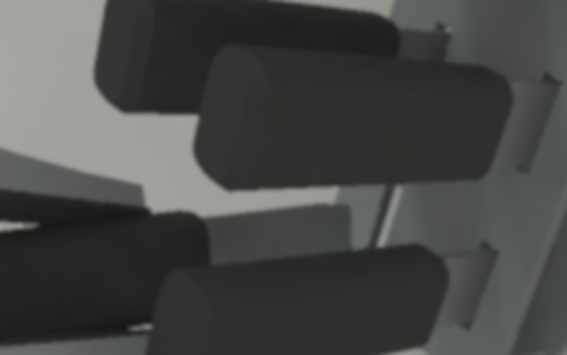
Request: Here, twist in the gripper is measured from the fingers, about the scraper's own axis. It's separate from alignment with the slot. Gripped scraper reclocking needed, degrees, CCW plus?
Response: +15.3°
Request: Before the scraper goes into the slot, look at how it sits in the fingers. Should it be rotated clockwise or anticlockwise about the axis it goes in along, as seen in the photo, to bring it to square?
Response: It should be rotated anticlockwise.
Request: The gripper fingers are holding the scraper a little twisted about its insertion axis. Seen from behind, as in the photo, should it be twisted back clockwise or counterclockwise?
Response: Counterclockwise
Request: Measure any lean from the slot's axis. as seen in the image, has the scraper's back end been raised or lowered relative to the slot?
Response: it's been lowered.
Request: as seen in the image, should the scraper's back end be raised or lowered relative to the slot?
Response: it should be raised.
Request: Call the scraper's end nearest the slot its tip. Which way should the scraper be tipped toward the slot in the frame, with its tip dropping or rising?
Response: dropping
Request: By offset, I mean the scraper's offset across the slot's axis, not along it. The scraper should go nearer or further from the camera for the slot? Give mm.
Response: Nearer, 3.5 mm.
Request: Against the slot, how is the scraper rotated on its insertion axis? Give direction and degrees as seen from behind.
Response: Anticlockwise 22.9°
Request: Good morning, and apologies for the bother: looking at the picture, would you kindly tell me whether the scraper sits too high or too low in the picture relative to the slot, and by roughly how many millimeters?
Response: Too low, by 2.4 mm
